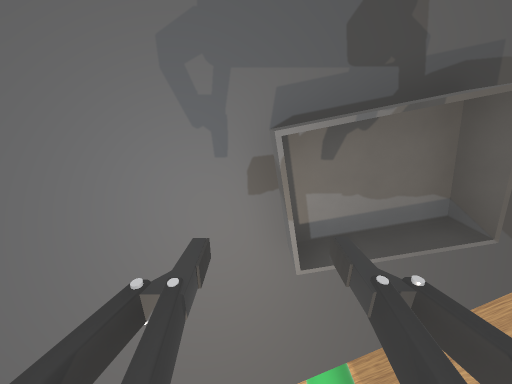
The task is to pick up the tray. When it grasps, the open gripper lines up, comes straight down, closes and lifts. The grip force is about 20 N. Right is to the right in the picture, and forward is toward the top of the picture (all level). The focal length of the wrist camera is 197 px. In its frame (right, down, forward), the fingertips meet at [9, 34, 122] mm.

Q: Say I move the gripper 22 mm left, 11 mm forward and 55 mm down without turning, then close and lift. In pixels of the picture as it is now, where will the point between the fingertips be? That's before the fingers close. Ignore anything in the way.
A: [239, 198]

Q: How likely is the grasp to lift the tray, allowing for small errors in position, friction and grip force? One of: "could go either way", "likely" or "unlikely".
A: unlikely

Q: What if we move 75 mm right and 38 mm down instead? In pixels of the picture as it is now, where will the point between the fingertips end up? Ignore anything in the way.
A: [359, 218]

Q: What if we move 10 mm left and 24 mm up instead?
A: [255, 275]

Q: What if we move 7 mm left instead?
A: [259, 247]

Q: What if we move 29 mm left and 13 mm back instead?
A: [224, 264]

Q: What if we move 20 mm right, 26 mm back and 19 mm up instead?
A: [306, 304]

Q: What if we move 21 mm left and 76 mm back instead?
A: [240, 334]

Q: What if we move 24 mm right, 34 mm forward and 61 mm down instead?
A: [293, 170]

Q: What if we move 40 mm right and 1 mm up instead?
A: [335, 247]
